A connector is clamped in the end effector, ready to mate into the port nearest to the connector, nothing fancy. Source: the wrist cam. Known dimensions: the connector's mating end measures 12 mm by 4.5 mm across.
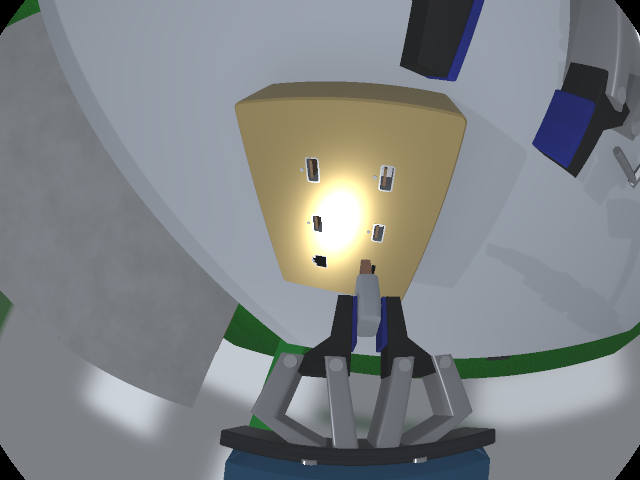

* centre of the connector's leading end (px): [364, 268]
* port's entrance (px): [378, 233]
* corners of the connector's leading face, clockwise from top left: [360, 259], [370, 259], [367, 277], [358, 277]
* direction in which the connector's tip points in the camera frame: [0.09, -0.58, 0.81]
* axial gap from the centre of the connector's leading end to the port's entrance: 26 mm
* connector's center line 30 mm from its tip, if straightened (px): [352, 326]
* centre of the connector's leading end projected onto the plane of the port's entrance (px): [371, 231]
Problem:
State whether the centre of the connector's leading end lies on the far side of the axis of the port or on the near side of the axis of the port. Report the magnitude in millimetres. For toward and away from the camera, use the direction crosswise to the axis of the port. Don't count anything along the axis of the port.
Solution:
near side, 1 mm
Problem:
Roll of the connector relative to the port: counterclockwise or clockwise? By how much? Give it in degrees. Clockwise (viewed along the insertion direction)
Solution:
0.0°
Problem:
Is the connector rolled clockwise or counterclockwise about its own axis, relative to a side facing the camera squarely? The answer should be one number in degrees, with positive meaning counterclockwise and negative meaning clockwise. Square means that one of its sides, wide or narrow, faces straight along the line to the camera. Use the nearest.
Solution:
-9.1
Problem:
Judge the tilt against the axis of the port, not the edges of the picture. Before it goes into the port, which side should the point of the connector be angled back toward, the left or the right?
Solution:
It should be angled back toward the right.
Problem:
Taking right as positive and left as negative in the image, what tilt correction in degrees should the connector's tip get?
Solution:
10.4°
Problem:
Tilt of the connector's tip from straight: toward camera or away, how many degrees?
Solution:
Away, 13.2°
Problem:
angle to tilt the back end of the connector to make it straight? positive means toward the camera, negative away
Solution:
-13.2°
